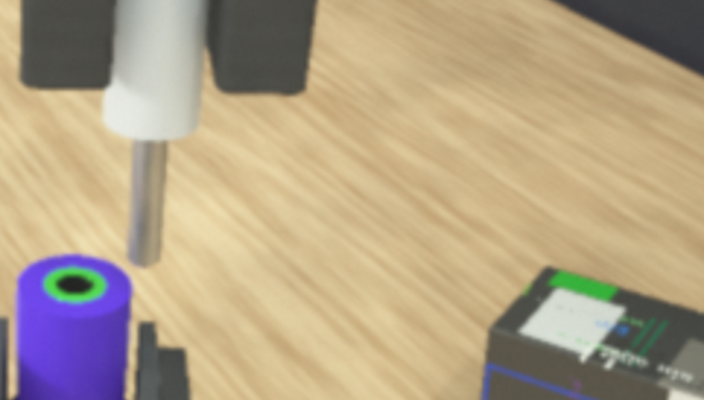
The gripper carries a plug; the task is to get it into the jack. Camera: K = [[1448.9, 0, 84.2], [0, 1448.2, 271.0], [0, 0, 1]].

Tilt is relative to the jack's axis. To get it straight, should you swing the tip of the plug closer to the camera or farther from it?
farther

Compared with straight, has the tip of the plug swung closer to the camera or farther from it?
closer

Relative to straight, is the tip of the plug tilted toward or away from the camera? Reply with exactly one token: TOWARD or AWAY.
TOWARD

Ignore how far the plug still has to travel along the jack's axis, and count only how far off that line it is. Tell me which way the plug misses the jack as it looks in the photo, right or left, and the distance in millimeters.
Right, 7.9 millimeters

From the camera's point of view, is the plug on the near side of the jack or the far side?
The near side.

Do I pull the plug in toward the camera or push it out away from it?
Push it out away from the camera, 3.1 mm.

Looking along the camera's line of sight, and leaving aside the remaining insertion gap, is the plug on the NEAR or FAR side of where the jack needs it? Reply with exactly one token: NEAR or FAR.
NEAR
